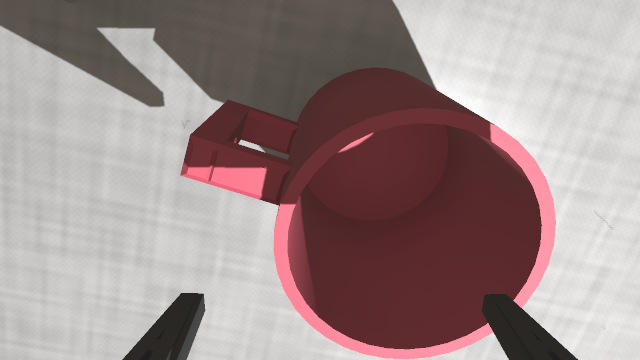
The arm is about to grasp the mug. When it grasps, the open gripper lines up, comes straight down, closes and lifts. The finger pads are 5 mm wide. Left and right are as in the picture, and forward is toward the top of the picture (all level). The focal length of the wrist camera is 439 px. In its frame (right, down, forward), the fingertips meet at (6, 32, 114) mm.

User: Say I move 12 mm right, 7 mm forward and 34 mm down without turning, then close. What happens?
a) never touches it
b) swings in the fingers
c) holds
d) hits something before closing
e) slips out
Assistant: d
